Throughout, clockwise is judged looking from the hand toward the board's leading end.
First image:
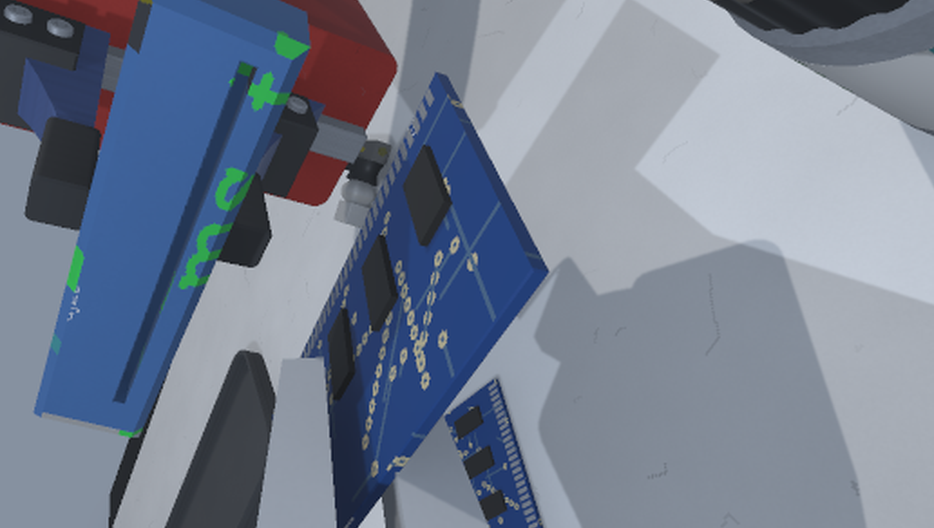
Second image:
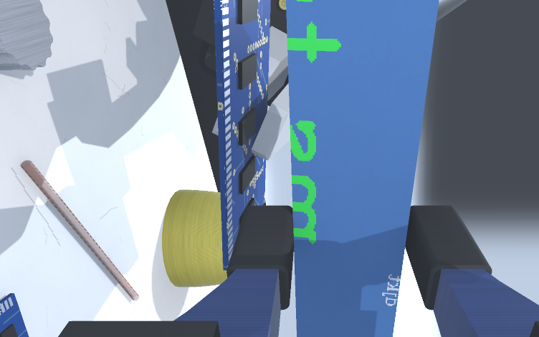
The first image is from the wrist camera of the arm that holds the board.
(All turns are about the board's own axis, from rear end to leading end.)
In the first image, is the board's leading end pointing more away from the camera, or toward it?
Away
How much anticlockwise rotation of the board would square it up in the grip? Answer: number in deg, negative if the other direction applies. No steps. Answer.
21
